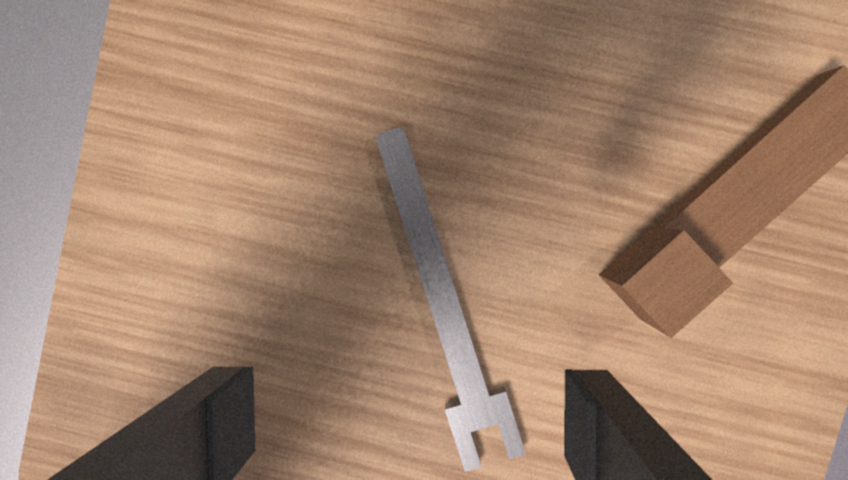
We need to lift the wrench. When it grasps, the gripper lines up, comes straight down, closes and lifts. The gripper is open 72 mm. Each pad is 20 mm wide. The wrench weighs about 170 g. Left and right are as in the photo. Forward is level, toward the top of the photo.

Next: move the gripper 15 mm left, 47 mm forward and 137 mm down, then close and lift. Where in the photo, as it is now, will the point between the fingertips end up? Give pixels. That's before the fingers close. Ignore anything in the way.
(397, 206)

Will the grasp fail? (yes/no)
no
